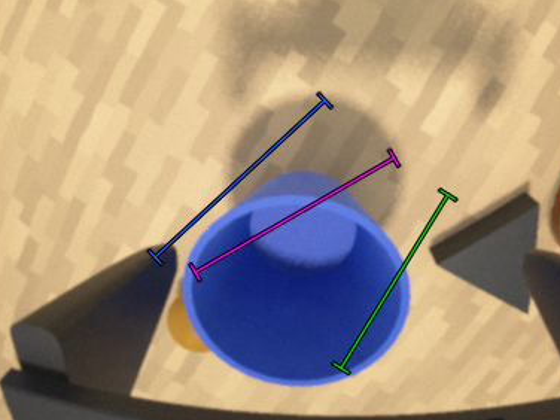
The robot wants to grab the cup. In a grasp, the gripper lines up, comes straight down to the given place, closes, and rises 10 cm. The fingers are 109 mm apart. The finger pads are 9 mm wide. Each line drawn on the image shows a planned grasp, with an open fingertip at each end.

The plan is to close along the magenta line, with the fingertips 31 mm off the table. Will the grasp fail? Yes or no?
No
